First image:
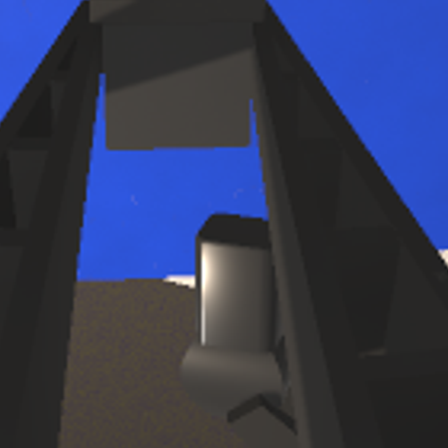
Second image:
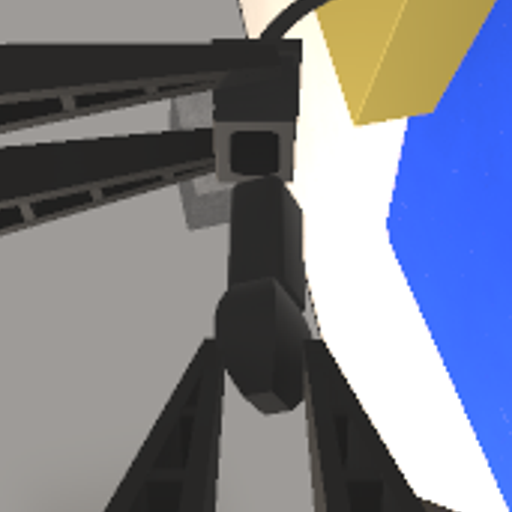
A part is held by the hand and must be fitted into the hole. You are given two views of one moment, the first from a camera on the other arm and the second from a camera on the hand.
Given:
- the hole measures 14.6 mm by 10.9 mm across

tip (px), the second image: [267, 199]
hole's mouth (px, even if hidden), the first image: [175, 126]
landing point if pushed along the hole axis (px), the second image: [267, 119]
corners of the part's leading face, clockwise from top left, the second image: [228, 185], [278, 172], [304, 213], [257, 225]
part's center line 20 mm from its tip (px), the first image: [240, 324]
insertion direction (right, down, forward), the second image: [-0.04, -0.77, 0.64]
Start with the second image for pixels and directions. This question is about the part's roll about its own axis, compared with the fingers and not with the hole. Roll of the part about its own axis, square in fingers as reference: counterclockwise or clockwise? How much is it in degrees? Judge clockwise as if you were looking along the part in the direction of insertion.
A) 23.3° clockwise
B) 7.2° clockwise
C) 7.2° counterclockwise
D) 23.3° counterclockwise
D
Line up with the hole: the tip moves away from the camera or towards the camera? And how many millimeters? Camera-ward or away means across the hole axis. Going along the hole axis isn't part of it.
away, 11 mm
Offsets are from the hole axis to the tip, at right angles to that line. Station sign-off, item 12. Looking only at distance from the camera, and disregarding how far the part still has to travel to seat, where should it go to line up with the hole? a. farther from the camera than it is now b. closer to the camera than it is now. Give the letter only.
a
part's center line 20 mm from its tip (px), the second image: [267, 290]
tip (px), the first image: [242, 230]
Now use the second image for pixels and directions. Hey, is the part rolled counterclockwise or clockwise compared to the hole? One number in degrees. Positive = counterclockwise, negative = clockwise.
+23.3
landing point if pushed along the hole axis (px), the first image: [243, 118]
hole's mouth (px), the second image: [254, 153]
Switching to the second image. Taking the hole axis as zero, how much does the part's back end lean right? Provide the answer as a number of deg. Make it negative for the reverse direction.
0.0
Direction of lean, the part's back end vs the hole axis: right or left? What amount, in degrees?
0.0°
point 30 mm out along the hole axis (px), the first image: [178, 286]
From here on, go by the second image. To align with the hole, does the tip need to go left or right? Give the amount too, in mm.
left, 3 mm
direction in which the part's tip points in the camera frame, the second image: [-0.04, -0.77, 0.64]
